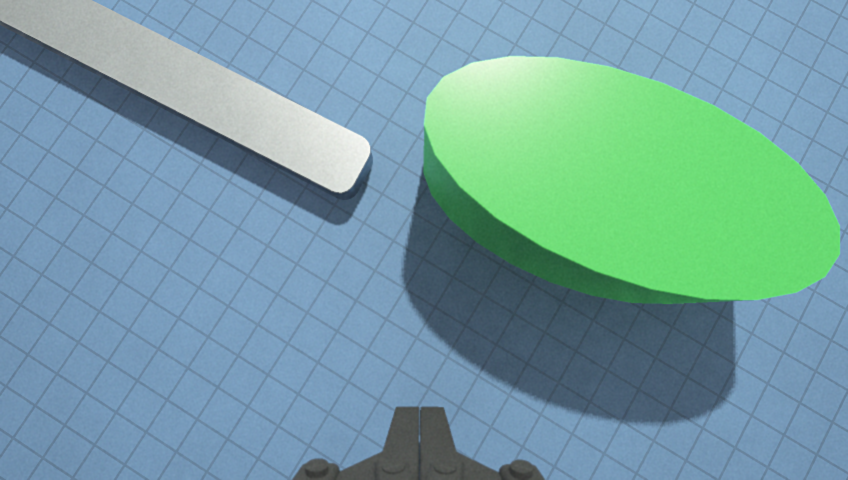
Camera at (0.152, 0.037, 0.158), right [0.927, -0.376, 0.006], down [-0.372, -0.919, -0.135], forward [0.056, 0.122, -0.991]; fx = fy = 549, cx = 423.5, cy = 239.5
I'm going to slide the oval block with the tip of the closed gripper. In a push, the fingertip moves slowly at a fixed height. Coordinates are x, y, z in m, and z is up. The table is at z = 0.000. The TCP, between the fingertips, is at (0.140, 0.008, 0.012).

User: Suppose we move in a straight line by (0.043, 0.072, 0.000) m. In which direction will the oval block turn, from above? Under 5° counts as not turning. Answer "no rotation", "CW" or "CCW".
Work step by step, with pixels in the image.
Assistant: The push goes from (419, 438) to (464, 125).
In the image, it goes mostly up.
The center of mass is at (599, 195). Projected to the push's height, it's at (589, 201).
The push's line passes left of the center of mass.
Pushing up, left of the center of mass, turns it clockwise.
Answer: CW

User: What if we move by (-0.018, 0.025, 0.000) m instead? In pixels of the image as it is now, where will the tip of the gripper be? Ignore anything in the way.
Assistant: (319, 373)
